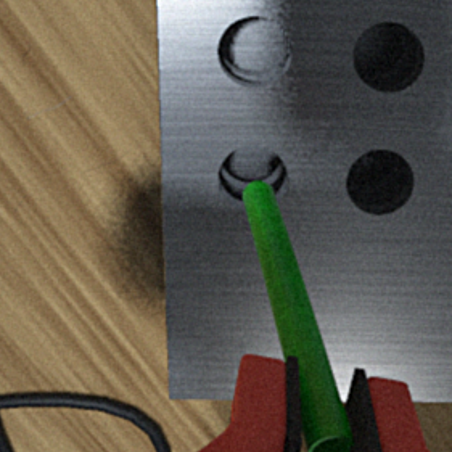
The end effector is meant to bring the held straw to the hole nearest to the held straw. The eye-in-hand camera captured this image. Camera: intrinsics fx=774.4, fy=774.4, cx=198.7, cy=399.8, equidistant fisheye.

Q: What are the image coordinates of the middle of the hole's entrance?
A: [253, 179]
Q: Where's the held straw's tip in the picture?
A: [258, 195]
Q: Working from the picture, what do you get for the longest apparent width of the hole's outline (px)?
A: 71 px
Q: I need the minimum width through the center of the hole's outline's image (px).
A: 66 px
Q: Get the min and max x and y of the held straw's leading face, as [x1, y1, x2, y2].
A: [242, 180, 273, 208]
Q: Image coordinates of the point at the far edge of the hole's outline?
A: [256, 211]
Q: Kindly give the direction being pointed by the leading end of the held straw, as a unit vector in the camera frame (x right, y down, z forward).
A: [-0.07, -0.66, 0.75]
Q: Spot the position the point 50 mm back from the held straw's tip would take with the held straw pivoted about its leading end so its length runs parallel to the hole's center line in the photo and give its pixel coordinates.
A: [270, 307]
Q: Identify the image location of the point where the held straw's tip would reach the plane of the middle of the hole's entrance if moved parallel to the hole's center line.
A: [254, 163]
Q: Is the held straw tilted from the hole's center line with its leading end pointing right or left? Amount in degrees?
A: Left, 5°
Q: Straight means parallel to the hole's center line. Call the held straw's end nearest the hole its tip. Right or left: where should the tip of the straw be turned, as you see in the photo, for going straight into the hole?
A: right
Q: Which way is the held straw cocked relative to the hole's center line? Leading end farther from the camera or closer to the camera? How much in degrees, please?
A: Closer, 9°
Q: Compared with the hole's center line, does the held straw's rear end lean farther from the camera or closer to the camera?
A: Farther
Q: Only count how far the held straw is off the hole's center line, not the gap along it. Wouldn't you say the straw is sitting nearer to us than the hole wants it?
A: Yes
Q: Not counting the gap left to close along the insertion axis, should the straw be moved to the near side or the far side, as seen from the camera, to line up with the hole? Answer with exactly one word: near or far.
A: far
